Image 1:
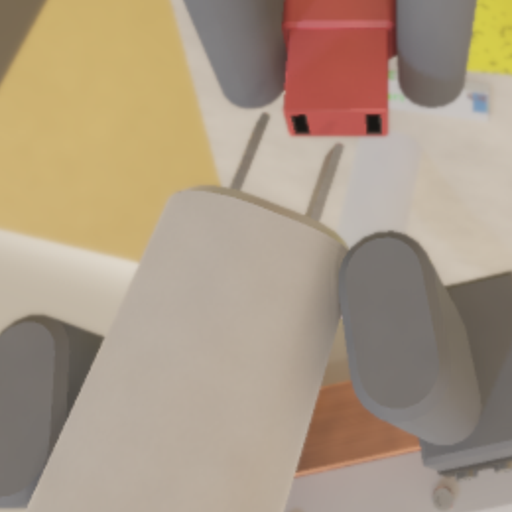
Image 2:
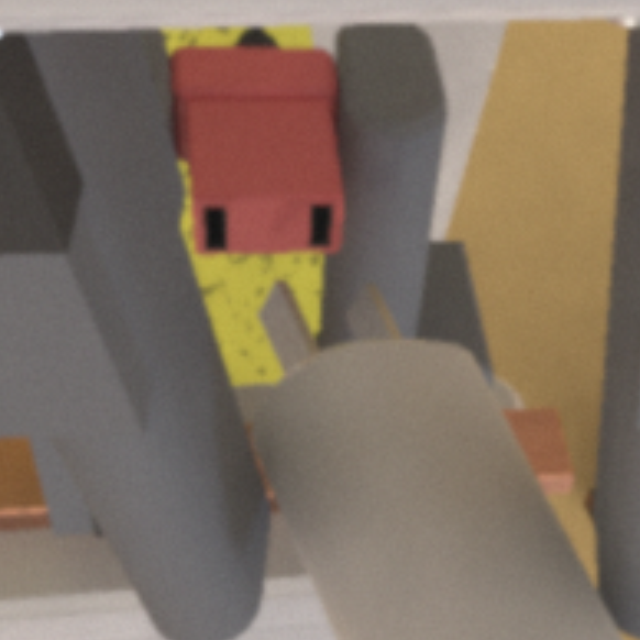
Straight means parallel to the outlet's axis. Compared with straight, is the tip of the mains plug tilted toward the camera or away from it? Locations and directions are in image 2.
The tip is tilted 3° toward the camera.

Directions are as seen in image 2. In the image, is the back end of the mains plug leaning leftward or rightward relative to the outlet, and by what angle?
Rightward, 15°

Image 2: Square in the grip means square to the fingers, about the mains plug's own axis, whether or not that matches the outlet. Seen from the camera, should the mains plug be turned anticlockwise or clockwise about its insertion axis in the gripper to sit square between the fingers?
Anticlockwise

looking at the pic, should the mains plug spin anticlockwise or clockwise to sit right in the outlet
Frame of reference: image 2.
anticlockwise

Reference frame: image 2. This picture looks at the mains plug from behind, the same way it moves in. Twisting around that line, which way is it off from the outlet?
Clockwise.

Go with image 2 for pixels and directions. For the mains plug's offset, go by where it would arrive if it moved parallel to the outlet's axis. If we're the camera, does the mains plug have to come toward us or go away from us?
toward us

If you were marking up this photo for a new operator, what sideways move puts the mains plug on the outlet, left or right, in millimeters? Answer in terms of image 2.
Left, 4.7 mm

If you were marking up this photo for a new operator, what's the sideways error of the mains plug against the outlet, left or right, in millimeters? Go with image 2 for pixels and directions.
Right, 4.7 mm

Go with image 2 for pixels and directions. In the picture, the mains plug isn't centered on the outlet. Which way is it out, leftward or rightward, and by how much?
Rightward, 4.7 mm
